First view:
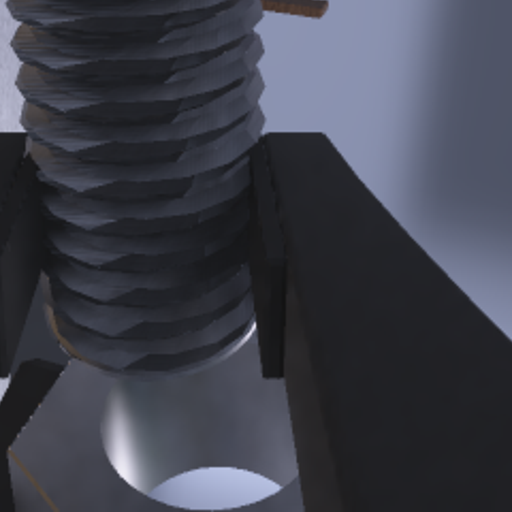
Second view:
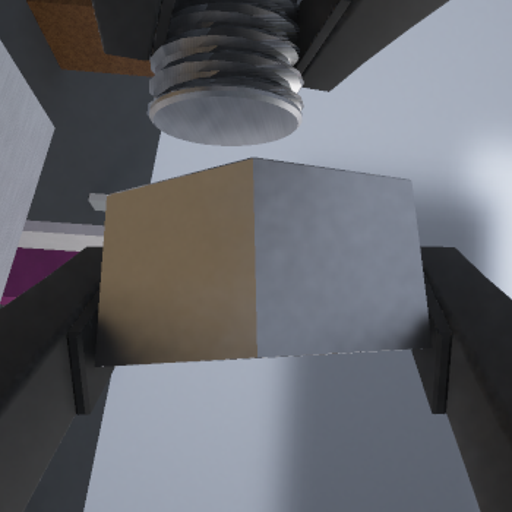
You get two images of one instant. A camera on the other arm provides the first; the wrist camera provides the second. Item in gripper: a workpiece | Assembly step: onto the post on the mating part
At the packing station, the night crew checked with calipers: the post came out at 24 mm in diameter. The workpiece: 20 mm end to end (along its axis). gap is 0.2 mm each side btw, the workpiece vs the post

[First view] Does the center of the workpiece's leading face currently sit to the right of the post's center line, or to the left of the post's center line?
right
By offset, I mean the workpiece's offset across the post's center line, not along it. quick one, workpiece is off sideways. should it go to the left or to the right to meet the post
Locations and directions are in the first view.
to the left
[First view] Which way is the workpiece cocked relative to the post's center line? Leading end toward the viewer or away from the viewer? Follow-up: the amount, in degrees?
away, 4°
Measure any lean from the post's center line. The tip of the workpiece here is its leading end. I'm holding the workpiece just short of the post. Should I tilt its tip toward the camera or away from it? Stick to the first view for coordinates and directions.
Toward the camera.
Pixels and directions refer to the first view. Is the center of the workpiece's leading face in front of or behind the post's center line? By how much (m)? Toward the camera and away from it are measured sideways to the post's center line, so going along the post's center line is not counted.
in front, 0.0027 m
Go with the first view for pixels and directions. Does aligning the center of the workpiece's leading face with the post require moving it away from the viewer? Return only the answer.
yes
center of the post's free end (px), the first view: (156, 302)
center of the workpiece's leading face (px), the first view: (210, 412)
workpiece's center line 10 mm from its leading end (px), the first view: (214, 483)
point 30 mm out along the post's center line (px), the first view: (169, 502)
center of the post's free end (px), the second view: (227, 124)
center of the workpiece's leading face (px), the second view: (265, 208)
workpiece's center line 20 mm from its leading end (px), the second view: (270, 354)
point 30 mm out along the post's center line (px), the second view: (222, 330)
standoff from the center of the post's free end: 0.0132 m
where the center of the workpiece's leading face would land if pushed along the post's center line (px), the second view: (265, 122)
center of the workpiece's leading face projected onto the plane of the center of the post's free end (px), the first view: (206, 316)
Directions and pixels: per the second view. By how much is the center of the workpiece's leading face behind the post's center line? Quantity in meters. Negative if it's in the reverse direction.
-0.0010
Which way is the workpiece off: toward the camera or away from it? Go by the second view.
Toward the camera, 1.0 mm.
